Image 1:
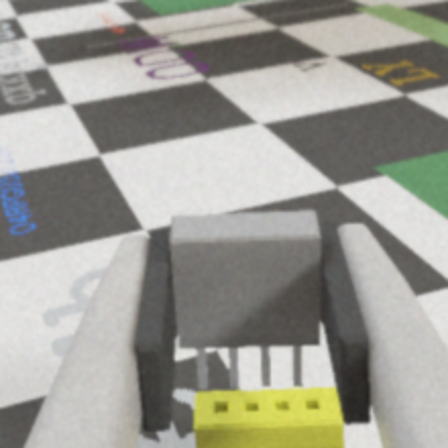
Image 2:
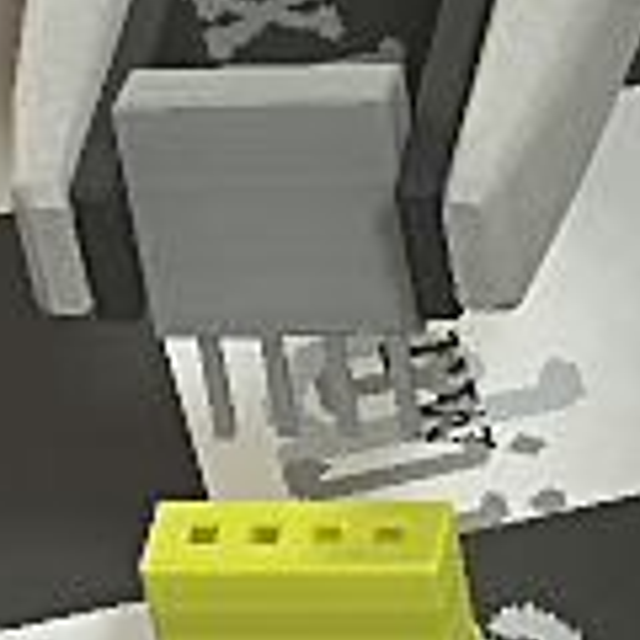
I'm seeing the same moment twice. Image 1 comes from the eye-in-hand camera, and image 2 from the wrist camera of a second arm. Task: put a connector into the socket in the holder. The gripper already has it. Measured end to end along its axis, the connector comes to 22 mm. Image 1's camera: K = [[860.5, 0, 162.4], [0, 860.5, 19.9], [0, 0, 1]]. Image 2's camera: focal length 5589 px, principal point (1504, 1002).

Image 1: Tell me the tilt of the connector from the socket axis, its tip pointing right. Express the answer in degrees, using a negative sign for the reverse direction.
-2
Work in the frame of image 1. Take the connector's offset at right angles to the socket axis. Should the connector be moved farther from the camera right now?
Yes
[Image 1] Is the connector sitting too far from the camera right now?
No
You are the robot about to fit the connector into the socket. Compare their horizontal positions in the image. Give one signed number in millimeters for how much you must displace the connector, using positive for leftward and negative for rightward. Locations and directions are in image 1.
-2 mm
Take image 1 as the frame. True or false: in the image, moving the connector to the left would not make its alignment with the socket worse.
False
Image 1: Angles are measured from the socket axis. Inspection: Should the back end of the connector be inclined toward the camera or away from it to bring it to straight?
The back end should be inclined 9° away from the camera.
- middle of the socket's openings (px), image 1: (266, 405)
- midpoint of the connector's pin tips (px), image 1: (250, 383)
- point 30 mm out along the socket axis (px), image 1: (249, 165)
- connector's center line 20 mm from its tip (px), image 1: (244, 237)
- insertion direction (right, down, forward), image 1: [0.09, 0.97, 0.24]
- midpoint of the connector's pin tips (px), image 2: (319, 433)
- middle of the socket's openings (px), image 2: (296, 531)
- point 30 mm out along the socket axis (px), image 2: (206, 90)
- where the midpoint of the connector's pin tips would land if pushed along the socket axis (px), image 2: (333, 501)
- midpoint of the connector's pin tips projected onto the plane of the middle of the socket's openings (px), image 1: (253, 421)
